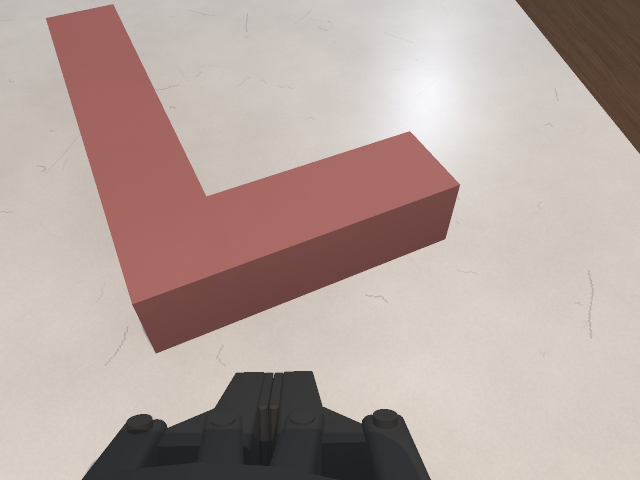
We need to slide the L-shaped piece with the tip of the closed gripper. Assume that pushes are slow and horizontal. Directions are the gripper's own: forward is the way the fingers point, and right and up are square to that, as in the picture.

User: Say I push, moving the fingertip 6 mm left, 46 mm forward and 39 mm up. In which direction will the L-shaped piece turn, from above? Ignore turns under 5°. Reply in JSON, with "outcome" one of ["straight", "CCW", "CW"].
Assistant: {"outcome": "CCW"}
